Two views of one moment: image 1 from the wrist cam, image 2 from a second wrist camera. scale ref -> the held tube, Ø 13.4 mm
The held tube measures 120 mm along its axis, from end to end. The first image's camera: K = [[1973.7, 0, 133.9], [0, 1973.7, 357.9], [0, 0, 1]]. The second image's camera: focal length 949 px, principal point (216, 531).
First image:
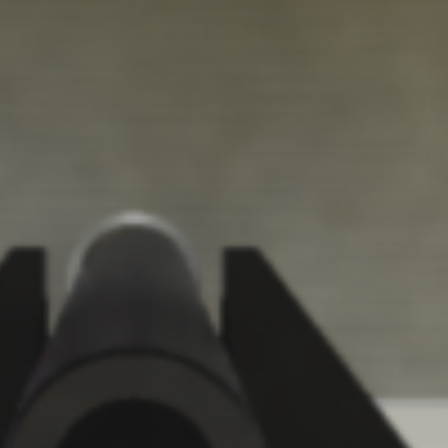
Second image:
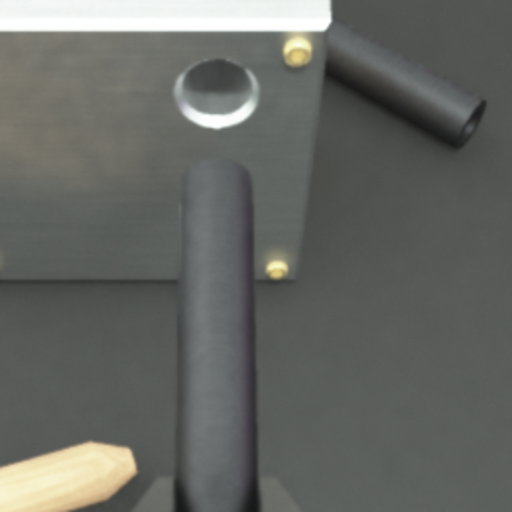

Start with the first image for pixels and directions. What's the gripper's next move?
It's lined up and straight, so push it straight in.

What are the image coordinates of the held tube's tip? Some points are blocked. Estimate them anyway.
(134, 294)

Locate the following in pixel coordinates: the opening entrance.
(133, 280)

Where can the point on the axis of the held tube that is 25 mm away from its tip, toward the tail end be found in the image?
(134, 314)

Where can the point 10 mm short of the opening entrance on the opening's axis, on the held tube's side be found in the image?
(133, 286)

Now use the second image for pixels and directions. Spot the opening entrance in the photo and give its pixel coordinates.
(216, 94)

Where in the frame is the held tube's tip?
(216, 184)

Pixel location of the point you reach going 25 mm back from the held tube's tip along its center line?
(216, 299)

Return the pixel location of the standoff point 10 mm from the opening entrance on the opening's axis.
(216, 134)

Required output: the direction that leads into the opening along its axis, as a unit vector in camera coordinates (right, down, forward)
[0.00, -0.93, 0.37]

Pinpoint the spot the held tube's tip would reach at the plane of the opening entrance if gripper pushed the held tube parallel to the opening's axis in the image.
(216, 94)

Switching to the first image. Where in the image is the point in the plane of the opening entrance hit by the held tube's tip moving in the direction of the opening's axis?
(134, 280)
